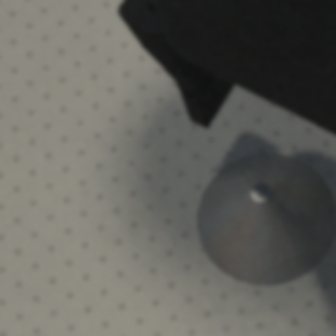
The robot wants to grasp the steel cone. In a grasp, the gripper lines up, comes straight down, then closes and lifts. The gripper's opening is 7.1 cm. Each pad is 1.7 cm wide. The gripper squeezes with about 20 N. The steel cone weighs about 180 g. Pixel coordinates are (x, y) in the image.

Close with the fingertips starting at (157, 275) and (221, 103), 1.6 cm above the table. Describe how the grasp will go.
The fingers miss it, and close on air.
